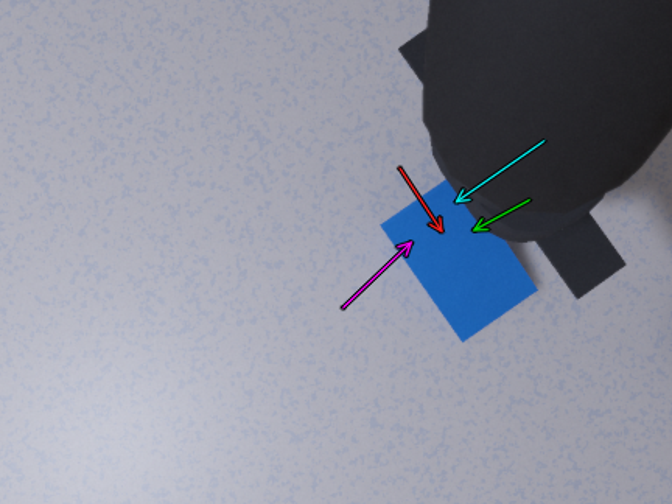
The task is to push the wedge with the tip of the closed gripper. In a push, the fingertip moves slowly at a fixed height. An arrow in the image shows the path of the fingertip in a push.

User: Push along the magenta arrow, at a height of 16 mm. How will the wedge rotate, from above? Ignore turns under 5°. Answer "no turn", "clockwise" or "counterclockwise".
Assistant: clockwise
